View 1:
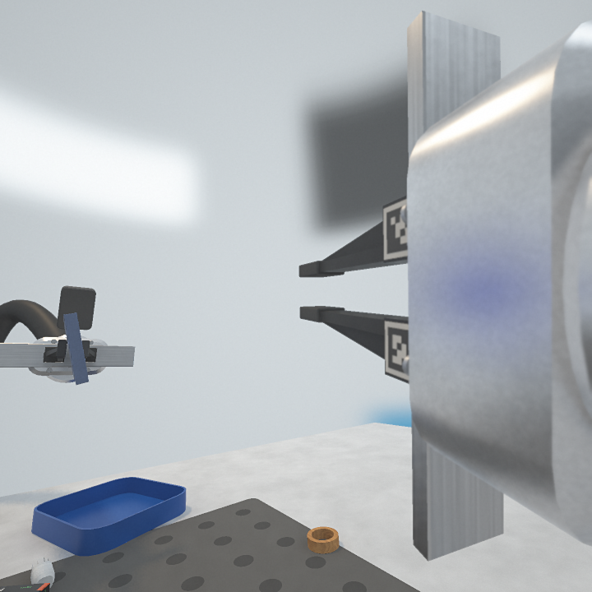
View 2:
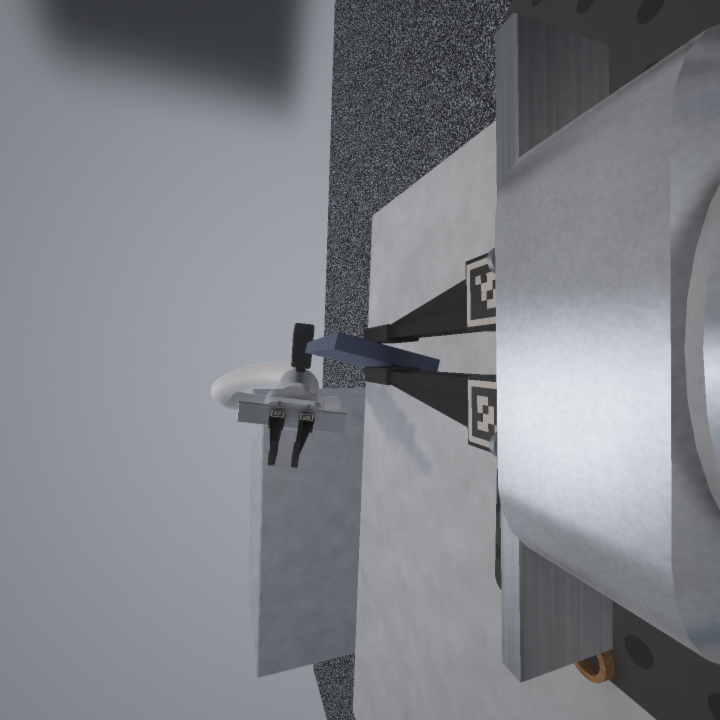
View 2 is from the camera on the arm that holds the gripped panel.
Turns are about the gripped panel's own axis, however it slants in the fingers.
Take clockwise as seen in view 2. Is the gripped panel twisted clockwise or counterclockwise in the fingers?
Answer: Clockwise
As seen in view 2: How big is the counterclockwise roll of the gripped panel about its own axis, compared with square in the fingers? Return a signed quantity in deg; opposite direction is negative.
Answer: -15.1
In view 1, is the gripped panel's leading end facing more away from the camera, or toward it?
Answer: Toward
